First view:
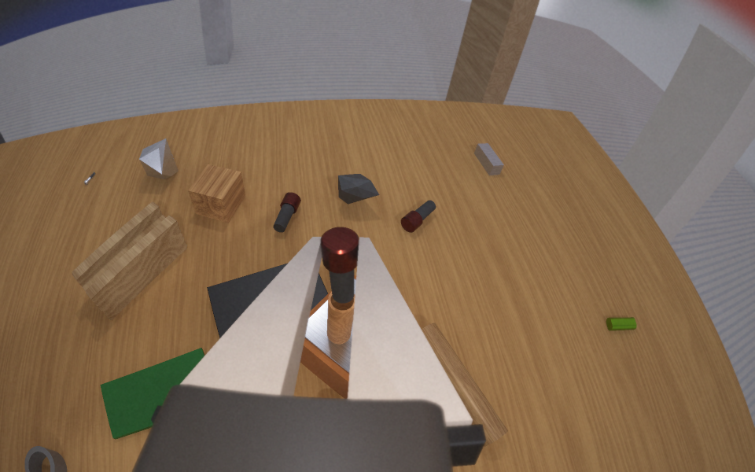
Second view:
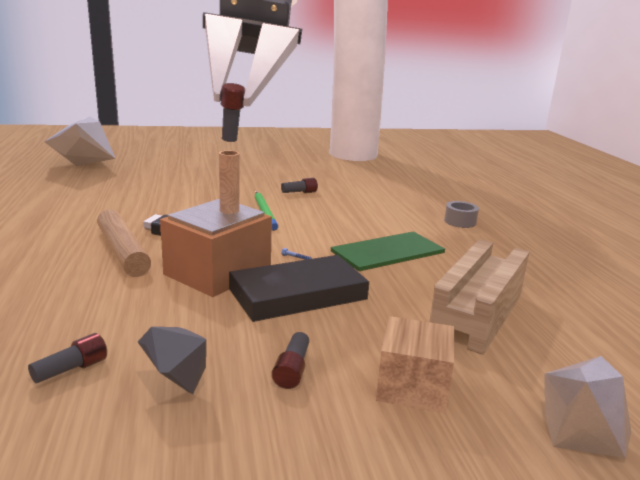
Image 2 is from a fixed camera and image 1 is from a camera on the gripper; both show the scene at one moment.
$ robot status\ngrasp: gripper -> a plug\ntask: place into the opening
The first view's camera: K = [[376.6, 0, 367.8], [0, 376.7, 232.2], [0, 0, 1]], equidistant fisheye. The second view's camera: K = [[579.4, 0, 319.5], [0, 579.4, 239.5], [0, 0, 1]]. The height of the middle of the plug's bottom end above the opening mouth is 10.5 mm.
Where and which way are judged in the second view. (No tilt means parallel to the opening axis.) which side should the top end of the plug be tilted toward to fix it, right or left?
left
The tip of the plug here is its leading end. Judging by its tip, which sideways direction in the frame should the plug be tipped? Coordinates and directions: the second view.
Right
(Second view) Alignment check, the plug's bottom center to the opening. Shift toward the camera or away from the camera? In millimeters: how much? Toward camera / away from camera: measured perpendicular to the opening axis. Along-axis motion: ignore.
2.2 mm toward
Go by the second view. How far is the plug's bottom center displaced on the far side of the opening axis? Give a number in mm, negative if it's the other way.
2.2
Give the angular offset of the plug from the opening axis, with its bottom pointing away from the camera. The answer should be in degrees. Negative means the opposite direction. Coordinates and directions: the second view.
9
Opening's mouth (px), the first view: [342, 299]
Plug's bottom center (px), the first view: [343, 294]
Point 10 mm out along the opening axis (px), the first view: [343, 291]
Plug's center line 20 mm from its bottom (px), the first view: [341, 269]
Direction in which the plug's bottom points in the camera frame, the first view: [-0.01, 0.73, 0.68]
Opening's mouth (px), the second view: [229, 153]
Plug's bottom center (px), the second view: [229, 139]
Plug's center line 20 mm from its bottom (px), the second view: [231, 114]
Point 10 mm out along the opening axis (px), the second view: [229, 140]
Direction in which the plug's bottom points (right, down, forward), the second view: [-0.16, 0.85, 0.51]
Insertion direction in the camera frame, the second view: [-0.05, 0.92, 0.39]
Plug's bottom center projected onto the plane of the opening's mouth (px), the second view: [229, 152]
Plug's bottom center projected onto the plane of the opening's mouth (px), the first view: [342, 303]
